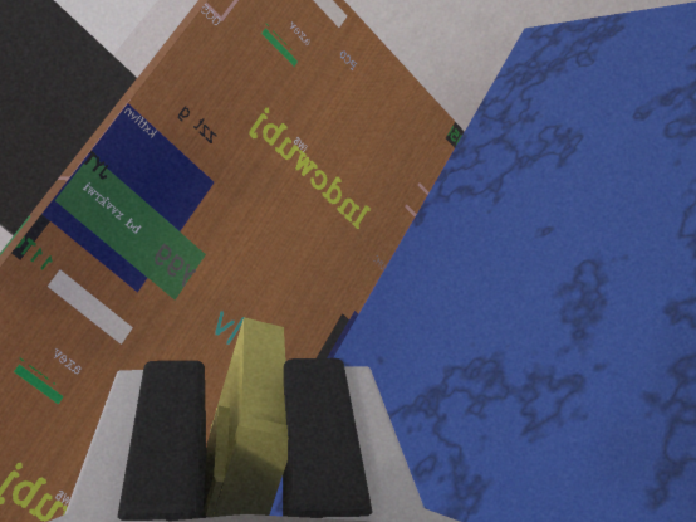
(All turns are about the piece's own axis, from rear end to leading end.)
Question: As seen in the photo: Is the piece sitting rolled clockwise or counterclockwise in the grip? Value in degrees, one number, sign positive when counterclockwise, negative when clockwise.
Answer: -15.5
